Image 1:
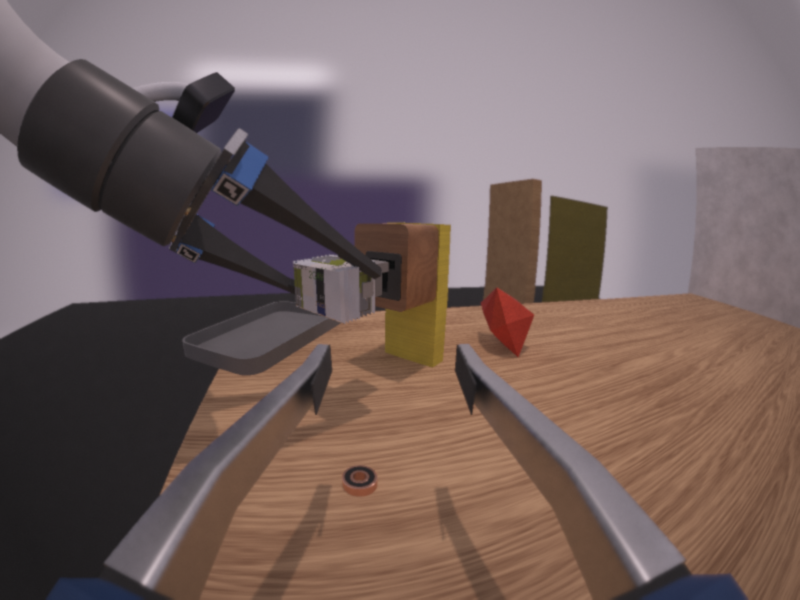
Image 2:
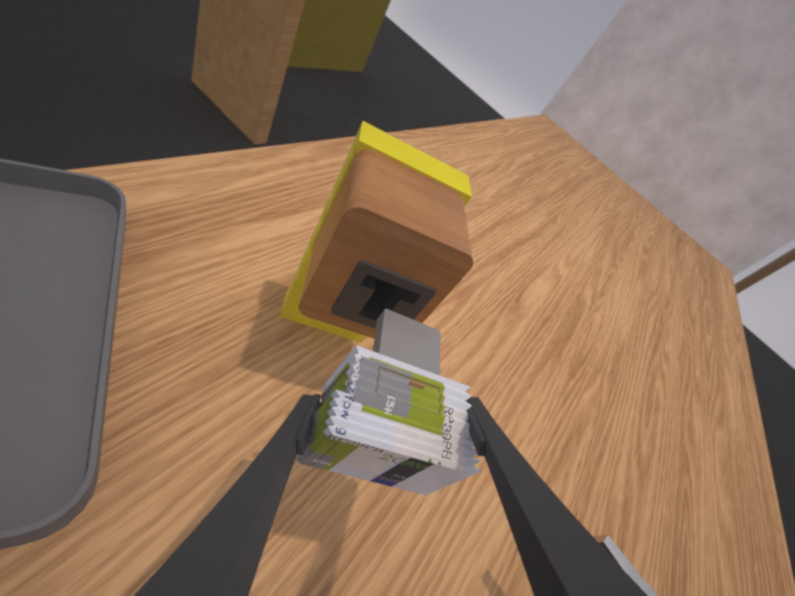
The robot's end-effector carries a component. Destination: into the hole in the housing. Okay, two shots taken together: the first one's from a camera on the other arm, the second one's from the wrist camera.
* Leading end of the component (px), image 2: [398, 334]
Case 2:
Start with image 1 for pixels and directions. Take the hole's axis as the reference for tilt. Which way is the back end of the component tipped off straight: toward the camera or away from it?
The back end is tipped away from the camera.
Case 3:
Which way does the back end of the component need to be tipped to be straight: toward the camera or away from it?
The back end needs to be tipped toward the camera.
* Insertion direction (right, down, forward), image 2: [0.03, -0.74, 0.67]
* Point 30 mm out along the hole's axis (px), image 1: [357, 279]
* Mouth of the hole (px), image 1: [381, 275]
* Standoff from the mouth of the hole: 17.5 mm
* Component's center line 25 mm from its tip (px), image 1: [353, 282]
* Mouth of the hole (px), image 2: [381, 303]
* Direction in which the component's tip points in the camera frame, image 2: [0.08, -0.75, 0.66]
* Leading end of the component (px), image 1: [376, 277]
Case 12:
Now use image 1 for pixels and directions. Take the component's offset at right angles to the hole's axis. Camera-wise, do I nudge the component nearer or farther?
farther
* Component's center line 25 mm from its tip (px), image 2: [394, 382]
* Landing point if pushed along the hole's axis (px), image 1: [389, 274]
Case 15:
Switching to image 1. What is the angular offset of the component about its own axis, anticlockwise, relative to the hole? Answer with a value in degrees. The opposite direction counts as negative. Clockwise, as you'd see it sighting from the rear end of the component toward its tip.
-1
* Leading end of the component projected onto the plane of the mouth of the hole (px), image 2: [399, 306]
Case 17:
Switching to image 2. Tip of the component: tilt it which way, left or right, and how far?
3° to the left
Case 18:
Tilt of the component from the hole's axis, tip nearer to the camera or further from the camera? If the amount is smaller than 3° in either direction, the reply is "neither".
neither
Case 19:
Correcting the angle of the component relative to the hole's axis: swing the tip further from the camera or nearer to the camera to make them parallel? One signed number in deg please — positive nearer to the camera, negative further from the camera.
-1
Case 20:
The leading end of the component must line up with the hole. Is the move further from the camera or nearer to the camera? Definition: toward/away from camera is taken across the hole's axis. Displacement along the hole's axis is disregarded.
Nearer
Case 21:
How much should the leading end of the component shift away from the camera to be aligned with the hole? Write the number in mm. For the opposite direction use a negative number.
-2.1
